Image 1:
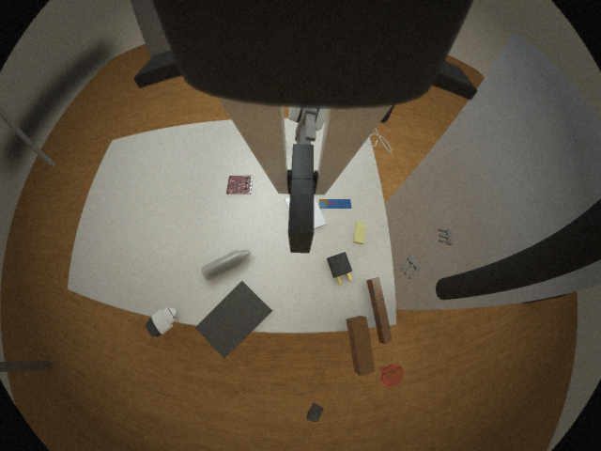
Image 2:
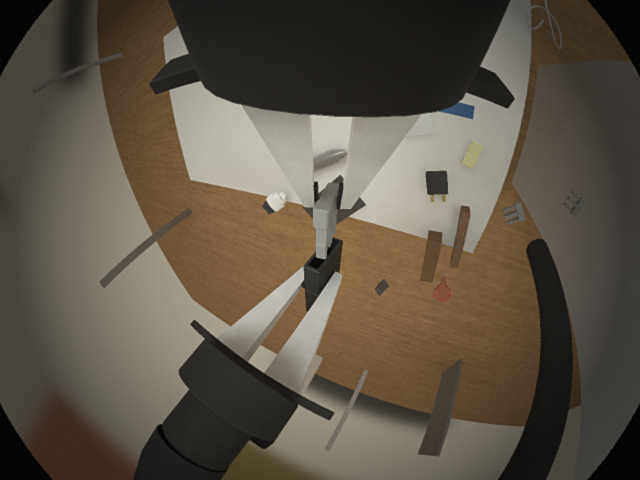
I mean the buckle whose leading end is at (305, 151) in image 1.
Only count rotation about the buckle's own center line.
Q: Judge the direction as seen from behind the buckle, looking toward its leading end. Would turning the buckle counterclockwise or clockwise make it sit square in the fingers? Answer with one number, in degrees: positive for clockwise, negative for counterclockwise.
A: -13
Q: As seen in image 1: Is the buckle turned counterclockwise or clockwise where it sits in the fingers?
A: Counterclockwise
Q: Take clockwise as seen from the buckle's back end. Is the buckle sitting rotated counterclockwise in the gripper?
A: No
